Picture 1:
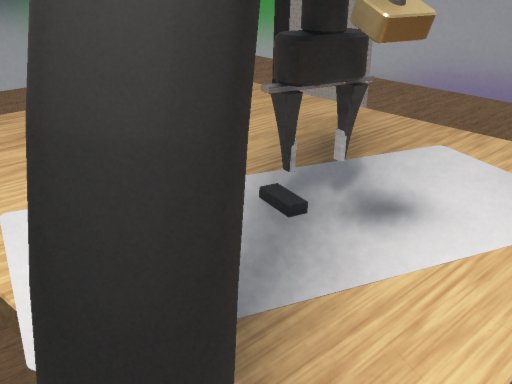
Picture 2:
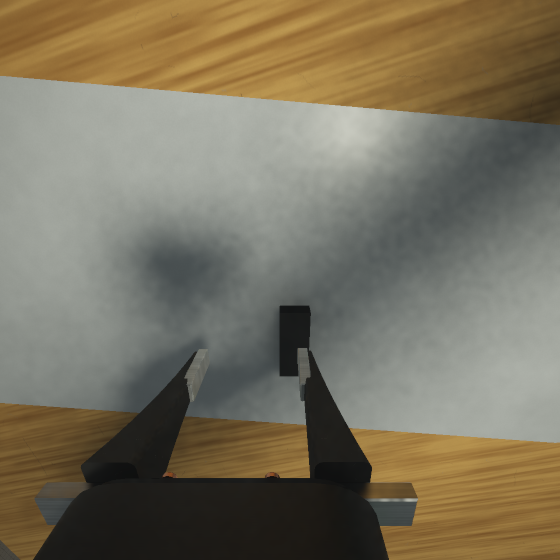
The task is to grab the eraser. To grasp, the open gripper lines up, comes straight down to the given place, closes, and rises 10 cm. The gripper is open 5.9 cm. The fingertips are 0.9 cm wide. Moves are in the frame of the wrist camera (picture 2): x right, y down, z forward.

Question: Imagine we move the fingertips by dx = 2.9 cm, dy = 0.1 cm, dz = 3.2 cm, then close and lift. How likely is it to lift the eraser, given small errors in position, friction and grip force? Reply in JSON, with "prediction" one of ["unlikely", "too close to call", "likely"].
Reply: {"prediction": "unlikely"}

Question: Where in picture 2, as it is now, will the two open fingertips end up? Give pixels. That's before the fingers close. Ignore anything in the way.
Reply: (257, 346) and (332, 345)

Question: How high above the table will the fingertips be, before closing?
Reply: 1.7 cm

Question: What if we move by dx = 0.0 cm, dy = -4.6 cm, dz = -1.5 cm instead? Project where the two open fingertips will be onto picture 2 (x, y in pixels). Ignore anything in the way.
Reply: (202, 287) and (299, 285)

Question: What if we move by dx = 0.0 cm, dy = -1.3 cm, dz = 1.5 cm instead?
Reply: (214, 331) and (296, 330)

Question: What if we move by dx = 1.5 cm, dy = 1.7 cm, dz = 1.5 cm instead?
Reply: (235, 373) and (317, 372)
